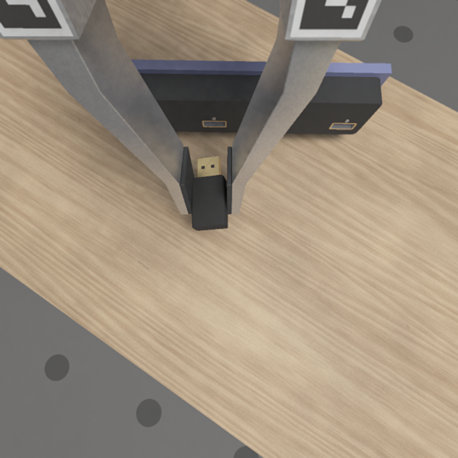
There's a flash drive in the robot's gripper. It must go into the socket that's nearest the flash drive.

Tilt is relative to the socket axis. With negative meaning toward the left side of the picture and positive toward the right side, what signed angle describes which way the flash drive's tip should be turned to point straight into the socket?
+3°
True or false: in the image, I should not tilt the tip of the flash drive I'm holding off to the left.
True
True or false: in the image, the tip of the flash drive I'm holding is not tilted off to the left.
False
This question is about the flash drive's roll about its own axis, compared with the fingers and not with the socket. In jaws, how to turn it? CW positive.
+11°
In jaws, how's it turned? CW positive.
-11°
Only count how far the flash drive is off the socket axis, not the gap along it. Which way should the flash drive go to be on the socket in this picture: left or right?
right
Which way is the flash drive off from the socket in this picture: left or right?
left
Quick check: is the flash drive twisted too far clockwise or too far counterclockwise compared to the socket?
counterclockwise
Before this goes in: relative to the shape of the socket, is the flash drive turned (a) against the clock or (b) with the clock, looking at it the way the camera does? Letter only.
a
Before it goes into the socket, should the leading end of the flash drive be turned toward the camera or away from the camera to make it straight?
toward
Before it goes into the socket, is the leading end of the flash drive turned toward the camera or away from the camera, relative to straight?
away
